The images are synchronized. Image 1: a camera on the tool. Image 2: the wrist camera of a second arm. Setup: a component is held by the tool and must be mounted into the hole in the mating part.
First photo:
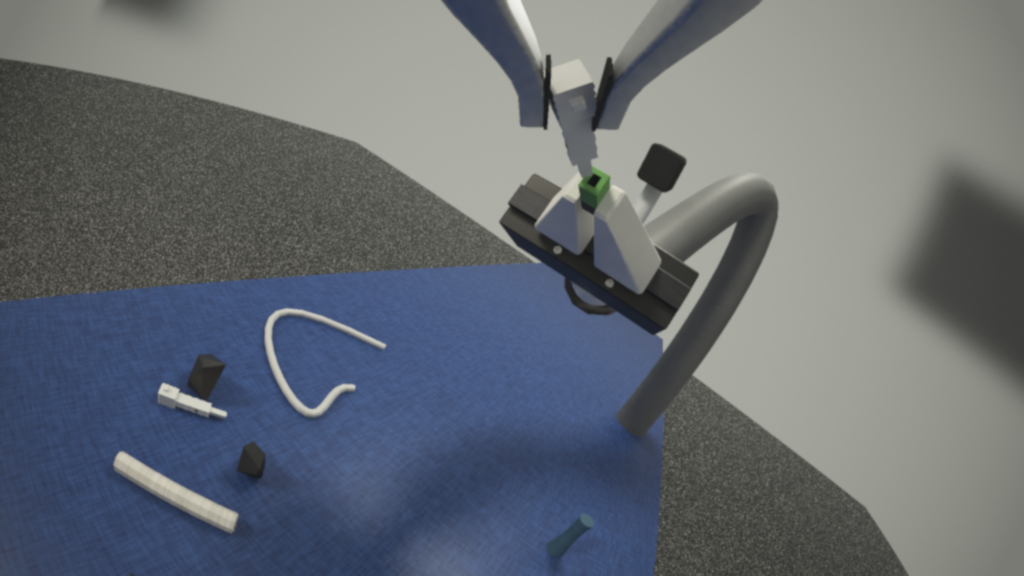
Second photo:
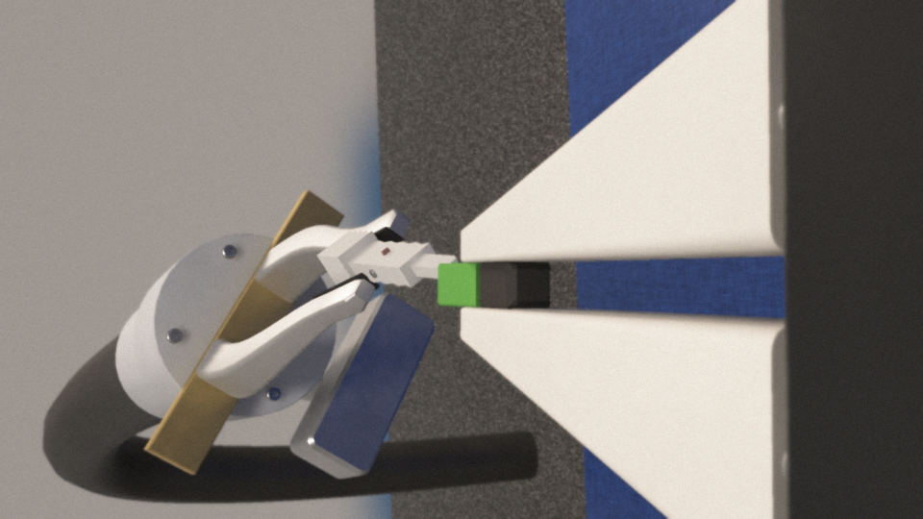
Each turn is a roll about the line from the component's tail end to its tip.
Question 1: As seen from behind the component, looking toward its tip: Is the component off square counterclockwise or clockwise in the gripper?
counterclockwise
